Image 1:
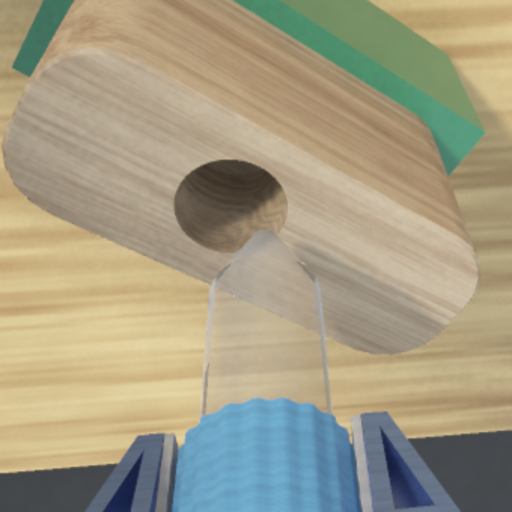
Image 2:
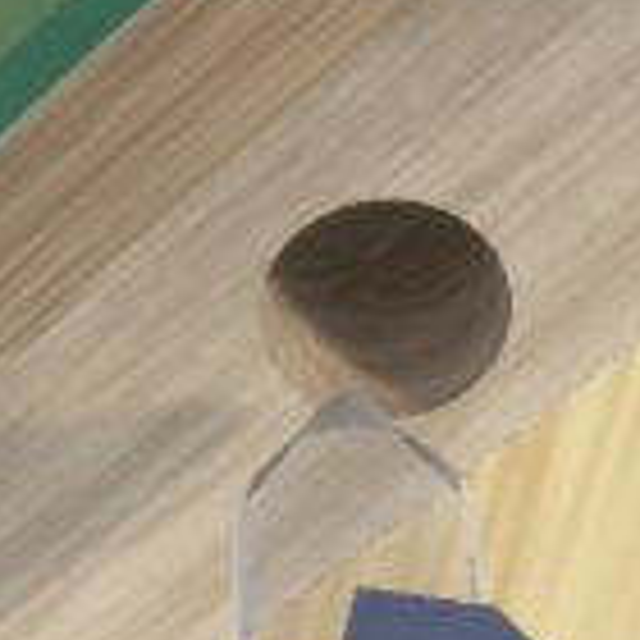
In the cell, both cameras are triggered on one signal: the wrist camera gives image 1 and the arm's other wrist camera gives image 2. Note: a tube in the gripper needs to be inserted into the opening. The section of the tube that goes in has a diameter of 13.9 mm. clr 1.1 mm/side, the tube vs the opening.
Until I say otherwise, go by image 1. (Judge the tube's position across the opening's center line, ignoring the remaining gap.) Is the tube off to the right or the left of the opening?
It's off to the right.

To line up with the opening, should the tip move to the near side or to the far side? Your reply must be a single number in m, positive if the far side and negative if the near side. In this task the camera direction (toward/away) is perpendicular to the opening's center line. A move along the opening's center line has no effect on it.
-0.0012

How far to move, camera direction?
1.2 mm toward the camera.
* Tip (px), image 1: [265, 239]
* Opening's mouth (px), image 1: [231, 208]
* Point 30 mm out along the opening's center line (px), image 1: [223, 357]
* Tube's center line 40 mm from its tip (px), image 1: [267, 481]
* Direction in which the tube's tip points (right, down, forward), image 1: [-0.10, -0.60, 0.80]
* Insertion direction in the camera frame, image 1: [-0.10, -0.60, 0.80]
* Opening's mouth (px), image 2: [385, 312]
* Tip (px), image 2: [345, 416]
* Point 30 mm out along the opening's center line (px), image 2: [416, 592]
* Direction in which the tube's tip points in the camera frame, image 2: [0.00, -0.53, 0.85]
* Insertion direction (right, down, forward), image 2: [0.00, -0.53, 0.85]
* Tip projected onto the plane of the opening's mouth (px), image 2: [342, 370]
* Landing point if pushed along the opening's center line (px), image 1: [264, 216]
